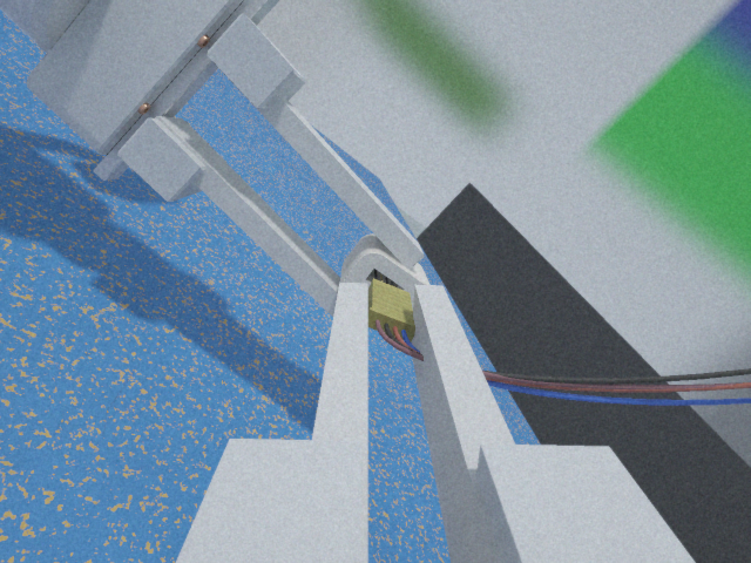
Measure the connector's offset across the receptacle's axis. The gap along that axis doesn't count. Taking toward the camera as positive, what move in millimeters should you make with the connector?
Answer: -2.8 mm
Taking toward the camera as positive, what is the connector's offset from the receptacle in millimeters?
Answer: 2.8 mm
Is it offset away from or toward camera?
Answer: Toward
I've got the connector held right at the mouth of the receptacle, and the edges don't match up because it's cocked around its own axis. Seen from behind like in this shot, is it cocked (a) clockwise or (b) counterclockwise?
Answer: b
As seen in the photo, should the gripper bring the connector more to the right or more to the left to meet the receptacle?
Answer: It should bring it more to the left.
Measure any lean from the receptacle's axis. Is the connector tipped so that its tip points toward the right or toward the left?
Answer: Its tip points toward the right.
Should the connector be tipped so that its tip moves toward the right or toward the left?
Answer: Its tip should move toward the left.
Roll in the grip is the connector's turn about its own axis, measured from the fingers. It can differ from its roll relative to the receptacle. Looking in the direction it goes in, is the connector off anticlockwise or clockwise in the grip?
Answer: clockwise
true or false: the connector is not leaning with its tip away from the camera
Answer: true
